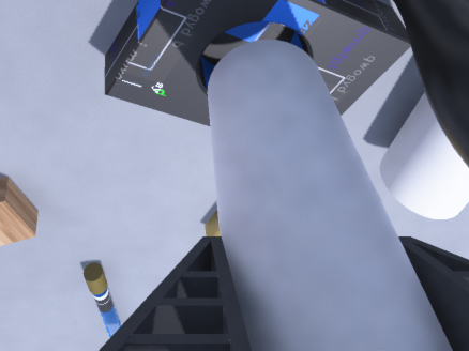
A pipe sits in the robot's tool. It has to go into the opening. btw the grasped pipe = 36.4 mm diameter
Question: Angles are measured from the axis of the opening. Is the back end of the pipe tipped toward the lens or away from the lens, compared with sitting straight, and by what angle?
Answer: Toward the lens, 17°
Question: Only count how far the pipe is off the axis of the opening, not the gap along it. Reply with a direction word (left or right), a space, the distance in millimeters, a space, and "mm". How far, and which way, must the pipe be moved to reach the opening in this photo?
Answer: left 1.0 mm
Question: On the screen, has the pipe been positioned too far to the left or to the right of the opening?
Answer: It has been positioned too far to the right.
